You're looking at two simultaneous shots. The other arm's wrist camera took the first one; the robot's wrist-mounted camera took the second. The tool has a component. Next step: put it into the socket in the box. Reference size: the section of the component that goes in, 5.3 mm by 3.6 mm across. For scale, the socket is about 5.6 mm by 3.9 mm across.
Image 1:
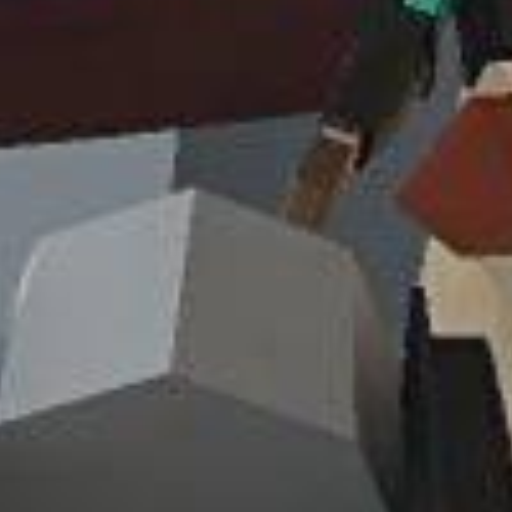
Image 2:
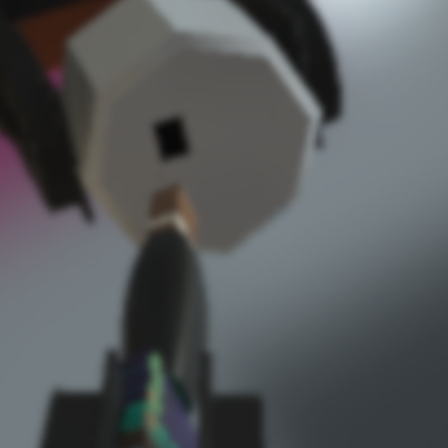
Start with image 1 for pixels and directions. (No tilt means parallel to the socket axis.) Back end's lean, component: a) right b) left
a

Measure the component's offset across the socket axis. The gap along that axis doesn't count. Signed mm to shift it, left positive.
4 mm

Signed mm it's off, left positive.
-4 mm

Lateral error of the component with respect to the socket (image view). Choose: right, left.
Right
